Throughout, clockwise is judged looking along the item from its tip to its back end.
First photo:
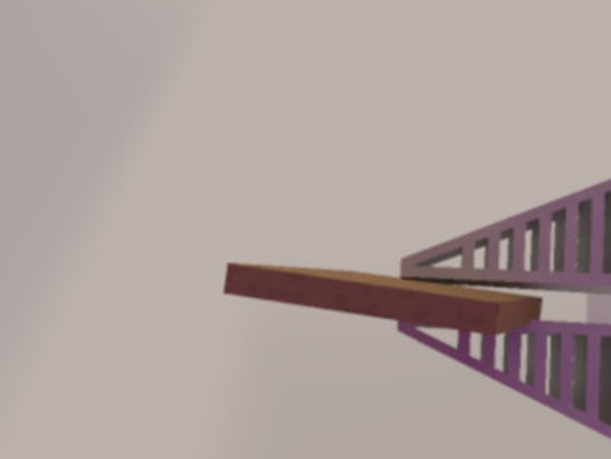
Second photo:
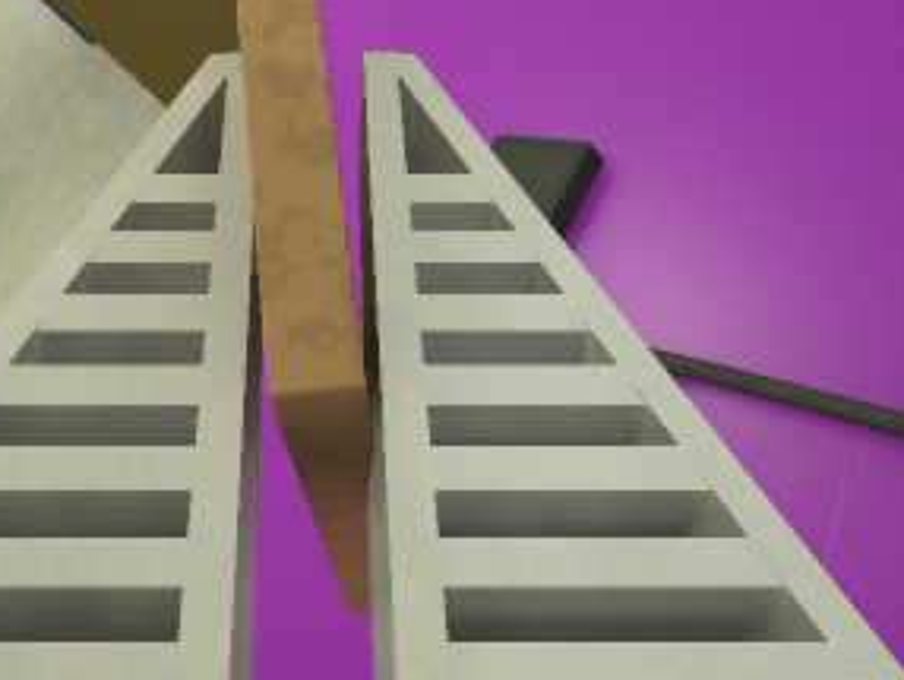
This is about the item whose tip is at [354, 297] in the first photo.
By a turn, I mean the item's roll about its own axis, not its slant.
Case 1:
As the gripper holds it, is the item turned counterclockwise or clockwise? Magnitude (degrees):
Clockwise, 6 degrees
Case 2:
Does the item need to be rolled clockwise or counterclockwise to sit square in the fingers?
Counterclockwise
